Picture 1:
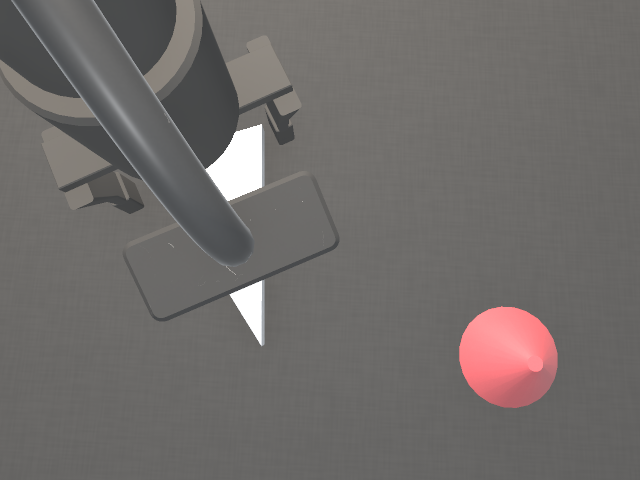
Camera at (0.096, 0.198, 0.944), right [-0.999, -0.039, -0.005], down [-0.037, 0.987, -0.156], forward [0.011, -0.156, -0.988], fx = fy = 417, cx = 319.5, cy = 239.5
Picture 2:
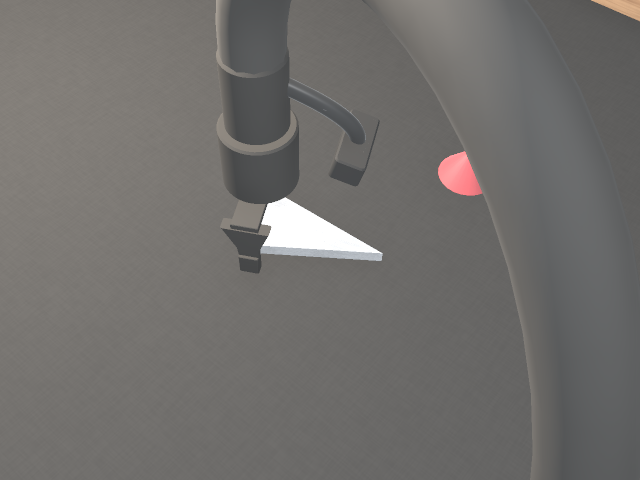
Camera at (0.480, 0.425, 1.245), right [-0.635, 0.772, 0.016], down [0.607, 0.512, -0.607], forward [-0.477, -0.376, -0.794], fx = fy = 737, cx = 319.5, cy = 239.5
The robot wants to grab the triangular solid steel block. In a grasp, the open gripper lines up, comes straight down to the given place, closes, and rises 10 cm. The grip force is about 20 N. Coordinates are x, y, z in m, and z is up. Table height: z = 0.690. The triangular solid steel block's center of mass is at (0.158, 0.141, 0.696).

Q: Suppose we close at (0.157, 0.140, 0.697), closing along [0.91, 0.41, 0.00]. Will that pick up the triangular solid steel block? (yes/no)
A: yes
